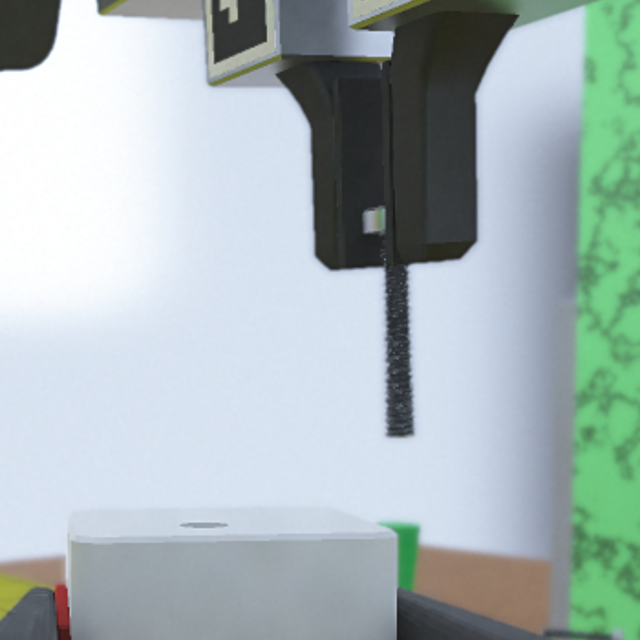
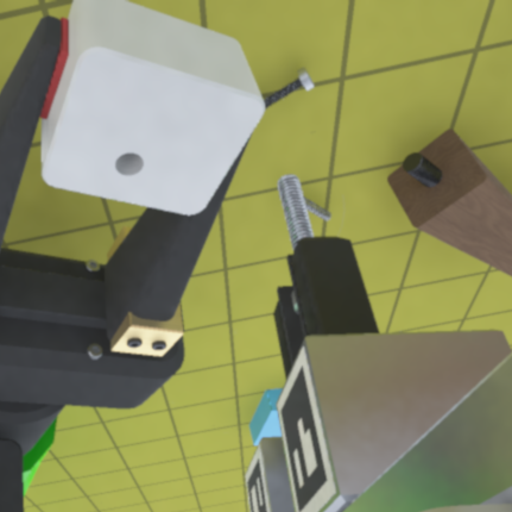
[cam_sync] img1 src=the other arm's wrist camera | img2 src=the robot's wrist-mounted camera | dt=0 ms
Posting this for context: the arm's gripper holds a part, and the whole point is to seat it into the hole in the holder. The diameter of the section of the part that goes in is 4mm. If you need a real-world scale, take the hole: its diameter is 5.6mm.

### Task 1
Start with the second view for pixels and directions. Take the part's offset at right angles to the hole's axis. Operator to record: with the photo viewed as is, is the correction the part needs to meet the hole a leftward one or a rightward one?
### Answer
Leftward
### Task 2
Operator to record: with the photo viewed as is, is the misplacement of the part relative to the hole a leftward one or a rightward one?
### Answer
Rightward
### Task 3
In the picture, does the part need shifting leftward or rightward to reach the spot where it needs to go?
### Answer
It needs shifting leftward.
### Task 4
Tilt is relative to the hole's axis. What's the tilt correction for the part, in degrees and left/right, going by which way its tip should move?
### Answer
6° left
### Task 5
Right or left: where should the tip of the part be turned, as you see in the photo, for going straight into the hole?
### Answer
left
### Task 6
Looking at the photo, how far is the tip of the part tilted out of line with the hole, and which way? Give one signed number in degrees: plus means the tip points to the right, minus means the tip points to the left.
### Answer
6°
